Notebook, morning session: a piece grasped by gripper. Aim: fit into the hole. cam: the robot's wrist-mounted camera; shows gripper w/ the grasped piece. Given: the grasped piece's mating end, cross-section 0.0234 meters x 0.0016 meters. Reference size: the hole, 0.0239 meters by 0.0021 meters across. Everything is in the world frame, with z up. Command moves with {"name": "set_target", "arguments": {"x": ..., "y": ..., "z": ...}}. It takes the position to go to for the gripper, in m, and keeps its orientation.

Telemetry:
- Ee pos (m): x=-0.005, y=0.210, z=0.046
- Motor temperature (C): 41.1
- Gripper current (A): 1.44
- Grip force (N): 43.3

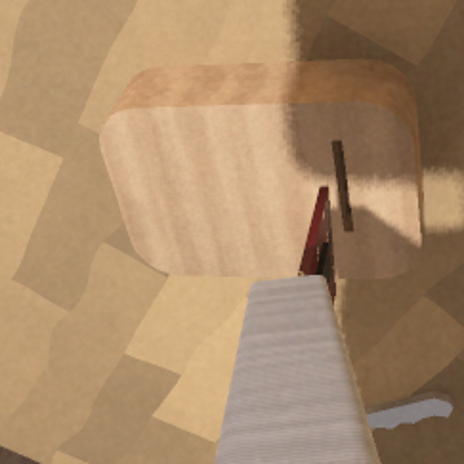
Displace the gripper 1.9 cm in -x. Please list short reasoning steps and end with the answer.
Now at x=-0.005, y=0.210, z=0.046
Move by x=-0.019, y=0.000, z=0.000
x: -0.005 - 0.019 = -0.024
y: 0.210 + 0.000 = 0.210
z: 0.046 + 0.000 = 0.046
So: {"name": "set_target", "arguments": {"x": -0.024, "y": 0.210, "z": 0.046}}

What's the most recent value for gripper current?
1.44 A

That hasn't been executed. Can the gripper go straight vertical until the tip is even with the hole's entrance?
{"name": "set_target", "arguments": {"x": -0.005, "y": 0.210, "z": 0.025}}
